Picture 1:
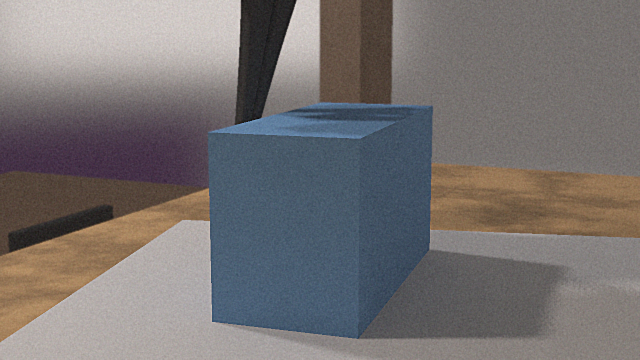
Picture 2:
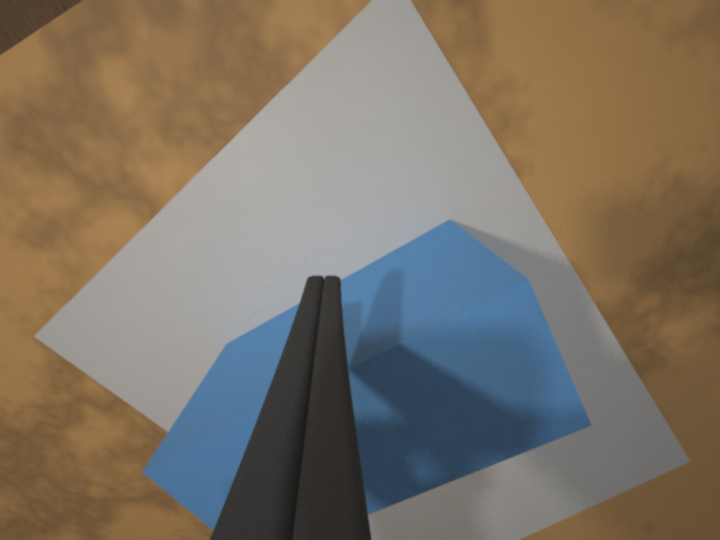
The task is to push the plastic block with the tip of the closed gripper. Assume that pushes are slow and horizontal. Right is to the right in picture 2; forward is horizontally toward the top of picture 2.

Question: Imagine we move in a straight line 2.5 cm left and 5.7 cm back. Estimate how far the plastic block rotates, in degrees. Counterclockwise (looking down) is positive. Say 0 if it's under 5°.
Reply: 17
